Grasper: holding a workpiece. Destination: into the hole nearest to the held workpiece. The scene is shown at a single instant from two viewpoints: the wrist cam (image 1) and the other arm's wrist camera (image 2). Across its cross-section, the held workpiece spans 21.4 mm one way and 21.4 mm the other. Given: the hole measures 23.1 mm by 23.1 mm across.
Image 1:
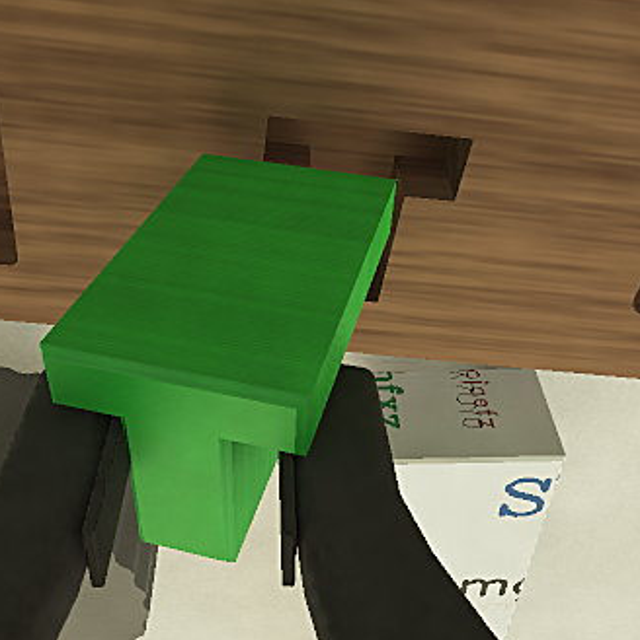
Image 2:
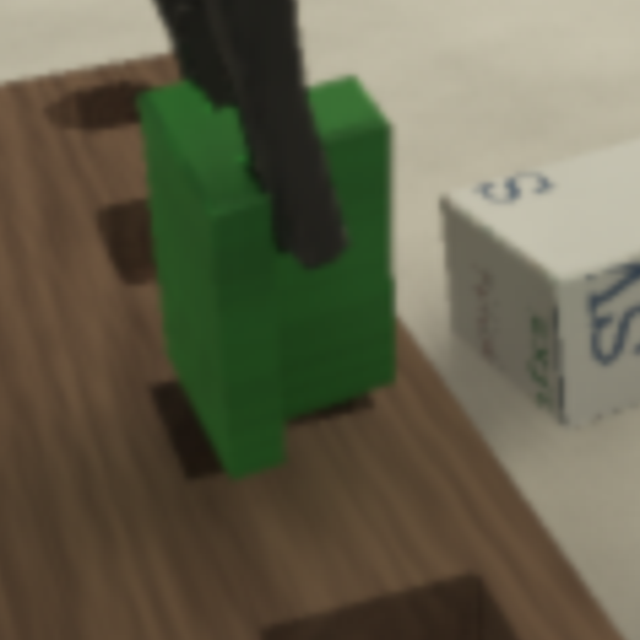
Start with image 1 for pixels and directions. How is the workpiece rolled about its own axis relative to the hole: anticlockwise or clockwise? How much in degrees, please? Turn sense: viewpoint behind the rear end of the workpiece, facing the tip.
Anticlockwise, 6°
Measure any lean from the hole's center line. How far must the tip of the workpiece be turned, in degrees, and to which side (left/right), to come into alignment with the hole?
16 degrees, left
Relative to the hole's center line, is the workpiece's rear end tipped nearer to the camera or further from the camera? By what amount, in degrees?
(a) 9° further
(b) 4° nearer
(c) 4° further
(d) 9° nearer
b
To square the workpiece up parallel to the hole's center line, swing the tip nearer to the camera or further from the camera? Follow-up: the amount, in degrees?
Nearer, 4°
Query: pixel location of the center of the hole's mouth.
(352, 220)
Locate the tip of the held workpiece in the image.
(295, 251)
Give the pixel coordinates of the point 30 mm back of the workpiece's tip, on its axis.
(209, 413)
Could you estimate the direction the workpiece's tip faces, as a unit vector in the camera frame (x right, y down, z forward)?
[0.28, -0.65, 0.71]
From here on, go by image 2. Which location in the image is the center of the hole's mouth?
(266, 408)
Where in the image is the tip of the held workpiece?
(290, 390)
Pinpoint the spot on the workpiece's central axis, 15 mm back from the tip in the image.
(284, 290)
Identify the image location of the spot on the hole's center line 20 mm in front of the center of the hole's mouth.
(246, 251)
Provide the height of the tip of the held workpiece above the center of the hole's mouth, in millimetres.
5 mm
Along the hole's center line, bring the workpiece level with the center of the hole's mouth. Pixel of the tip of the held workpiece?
(295, 432)
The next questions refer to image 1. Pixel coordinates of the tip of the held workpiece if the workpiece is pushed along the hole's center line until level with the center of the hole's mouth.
(295, 227)
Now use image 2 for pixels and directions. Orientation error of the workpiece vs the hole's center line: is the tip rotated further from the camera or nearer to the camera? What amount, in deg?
Further, 16°
